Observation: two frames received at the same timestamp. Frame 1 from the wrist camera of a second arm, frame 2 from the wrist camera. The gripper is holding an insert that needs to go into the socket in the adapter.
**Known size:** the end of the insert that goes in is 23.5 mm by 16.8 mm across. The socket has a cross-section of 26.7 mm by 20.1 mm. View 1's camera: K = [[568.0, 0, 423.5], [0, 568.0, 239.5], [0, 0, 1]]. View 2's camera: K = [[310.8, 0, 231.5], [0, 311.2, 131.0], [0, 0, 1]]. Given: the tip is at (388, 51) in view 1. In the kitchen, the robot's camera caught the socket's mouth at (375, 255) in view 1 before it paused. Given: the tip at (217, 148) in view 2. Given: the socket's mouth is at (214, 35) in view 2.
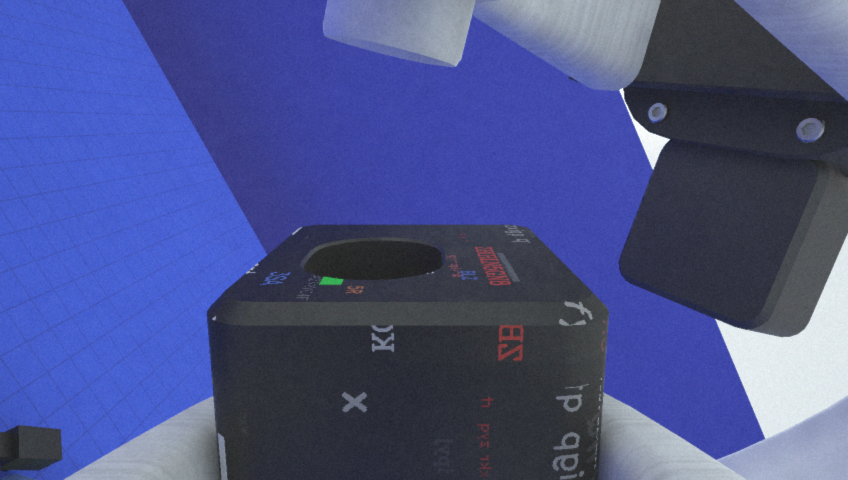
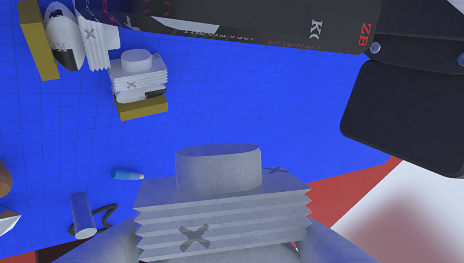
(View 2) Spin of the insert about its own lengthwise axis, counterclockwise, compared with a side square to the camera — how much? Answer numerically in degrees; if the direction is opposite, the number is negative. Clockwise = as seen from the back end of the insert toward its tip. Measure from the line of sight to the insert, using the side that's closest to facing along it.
-7

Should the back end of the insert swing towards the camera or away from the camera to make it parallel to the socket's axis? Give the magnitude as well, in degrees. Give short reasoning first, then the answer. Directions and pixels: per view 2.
Tip at (217, 148)
30 mm back along its center line: (223, 252)
If it were straight, that would be at (207, 241)
The difference has a component of 11.8 px towards the camera
At about 2.25 px/mm, that's 11.8 / 2.25 = 5.2 mm
Its back end leans asin(5.2 / 30) = 10° that way, so its tip points away from the camera
Answer: away, 10°

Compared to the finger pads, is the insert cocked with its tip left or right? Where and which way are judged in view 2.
left

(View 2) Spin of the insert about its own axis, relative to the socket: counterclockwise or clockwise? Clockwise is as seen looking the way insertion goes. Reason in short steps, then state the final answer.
Across its tip, its midline runs from (176, 152) to (256, 145)
Matched to the socket, that would run from (180, 155) to (250, 143)
So it's rolled about 24° counterclockwise
Answer: counterclockwise

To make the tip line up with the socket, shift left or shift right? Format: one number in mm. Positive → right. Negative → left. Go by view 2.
-4.0

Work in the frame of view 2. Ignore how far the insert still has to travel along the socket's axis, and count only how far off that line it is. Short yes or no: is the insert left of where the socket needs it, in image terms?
No

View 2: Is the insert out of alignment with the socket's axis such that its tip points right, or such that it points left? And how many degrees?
left, 9°

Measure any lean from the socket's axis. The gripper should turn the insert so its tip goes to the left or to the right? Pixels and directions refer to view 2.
So the tip goes to the right.

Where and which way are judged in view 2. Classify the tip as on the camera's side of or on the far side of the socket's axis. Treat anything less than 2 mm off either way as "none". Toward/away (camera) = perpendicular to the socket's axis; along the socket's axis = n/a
none

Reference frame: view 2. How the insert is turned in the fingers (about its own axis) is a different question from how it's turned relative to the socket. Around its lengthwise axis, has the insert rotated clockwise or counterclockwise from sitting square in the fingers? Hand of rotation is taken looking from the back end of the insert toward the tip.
clockwise

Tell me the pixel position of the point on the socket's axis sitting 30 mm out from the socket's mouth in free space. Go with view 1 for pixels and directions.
(372, 47)

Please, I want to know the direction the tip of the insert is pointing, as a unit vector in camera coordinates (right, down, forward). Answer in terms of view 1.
[-0.23, 0.94, 0.24]

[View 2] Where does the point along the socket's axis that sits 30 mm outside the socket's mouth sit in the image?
(202, 149)

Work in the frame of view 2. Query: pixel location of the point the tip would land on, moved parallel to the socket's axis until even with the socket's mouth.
(230, 37)

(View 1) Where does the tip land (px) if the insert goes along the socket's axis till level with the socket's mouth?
(390, 260)

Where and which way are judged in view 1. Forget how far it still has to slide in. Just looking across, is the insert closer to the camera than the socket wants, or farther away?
closer
